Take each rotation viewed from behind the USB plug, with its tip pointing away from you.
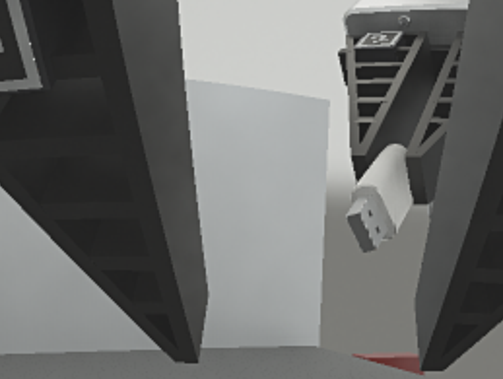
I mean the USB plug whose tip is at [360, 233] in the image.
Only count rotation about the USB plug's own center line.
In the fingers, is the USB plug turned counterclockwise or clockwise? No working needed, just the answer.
clockwise
